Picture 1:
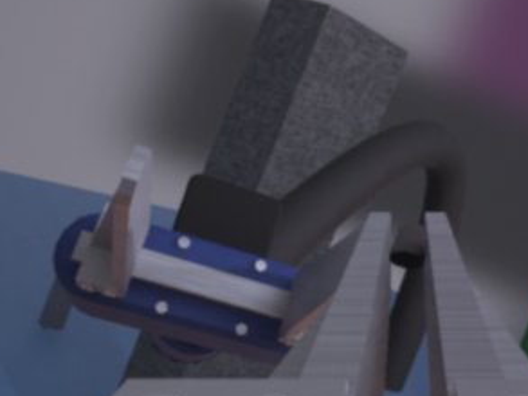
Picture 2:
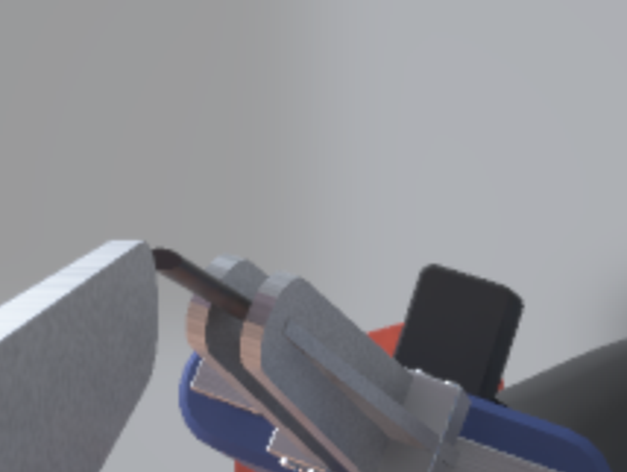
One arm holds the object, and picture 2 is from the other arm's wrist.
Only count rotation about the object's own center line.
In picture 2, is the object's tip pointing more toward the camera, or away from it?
toward
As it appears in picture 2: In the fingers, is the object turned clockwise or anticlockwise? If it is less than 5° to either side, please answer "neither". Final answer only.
anticlockwise
